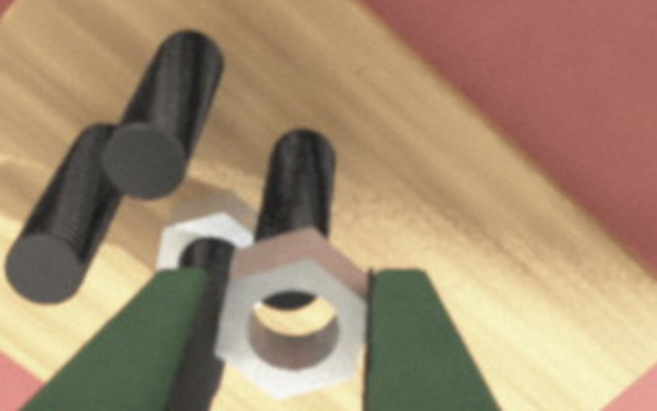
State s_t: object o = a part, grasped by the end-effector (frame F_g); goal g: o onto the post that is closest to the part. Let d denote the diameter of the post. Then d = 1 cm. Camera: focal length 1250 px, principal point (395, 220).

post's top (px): (285, 278)
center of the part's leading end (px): (294, 295)
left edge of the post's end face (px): (246, 273)
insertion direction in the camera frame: [-0.01, -0.42, 0.91]
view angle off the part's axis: 28 degrees
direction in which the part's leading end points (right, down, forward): [-0.05, -0.41, 0.91]
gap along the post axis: 3.7 mm
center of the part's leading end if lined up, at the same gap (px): (283, 293)
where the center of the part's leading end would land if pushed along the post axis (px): (296, 280)
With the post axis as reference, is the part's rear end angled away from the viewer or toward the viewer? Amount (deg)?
1 degree toward
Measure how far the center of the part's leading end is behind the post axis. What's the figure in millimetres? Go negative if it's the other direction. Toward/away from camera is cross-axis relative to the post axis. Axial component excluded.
0.1
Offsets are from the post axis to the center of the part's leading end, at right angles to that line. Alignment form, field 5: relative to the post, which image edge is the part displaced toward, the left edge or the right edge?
Right edge
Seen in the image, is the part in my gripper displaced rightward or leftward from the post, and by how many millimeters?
Rightward, 1.3 mm
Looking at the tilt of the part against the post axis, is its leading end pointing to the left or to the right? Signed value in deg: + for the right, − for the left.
-2
